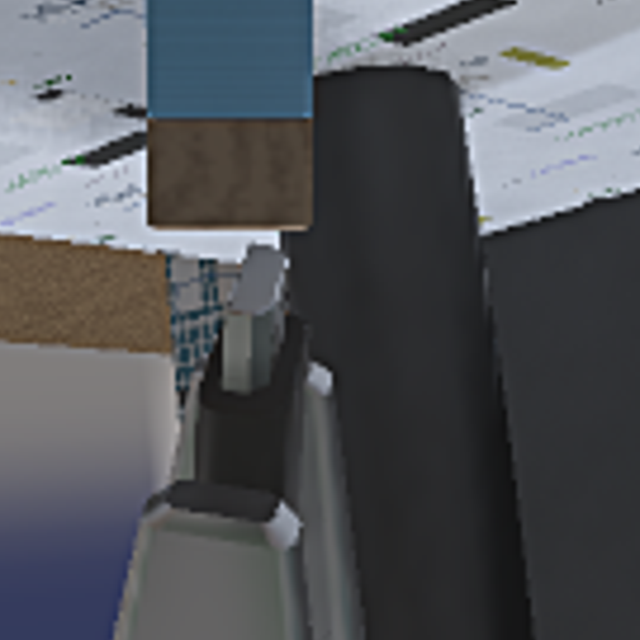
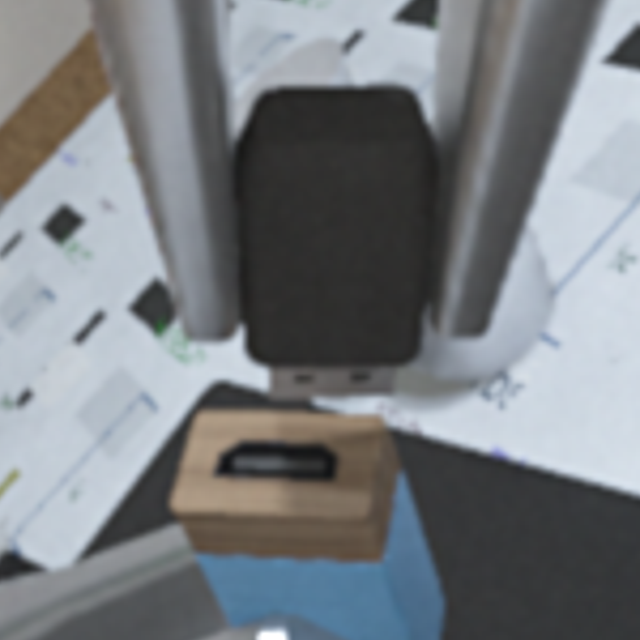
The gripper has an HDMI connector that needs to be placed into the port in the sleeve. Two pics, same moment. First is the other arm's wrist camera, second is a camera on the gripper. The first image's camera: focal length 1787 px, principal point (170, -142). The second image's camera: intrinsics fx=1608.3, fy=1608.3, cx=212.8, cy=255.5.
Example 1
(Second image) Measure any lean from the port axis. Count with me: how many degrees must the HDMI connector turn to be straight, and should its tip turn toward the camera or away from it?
8 degrees, toward the camera.
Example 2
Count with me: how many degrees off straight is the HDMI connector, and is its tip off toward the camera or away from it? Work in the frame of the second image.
8 degrees, away from the camera.
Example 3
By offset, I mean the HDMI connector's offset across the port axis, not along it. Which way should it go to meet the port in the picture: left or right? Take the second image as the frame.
Left
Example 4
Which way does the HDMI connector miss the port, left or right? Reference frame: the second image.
right
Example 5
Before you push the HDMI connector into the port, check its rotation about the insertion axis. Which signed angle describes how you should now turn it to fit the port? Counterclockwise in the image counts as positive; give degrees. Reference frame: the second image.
-12°
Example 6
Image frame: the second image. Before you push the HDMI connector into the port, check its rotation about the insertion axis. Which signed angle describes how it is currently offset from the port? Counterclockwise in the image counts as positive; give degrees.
+12°
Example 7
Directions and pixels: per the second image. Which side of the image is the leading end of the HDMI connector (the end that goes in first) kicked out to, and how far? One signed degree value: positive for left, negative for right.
11°
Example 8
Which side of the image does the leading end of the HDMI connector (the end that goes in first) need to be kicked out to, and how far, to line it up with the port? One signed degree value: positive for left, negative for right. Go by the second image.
-11°
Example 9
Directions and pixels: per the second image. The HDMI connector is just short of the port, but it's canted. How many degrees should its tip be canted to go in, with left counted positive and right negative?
-11°
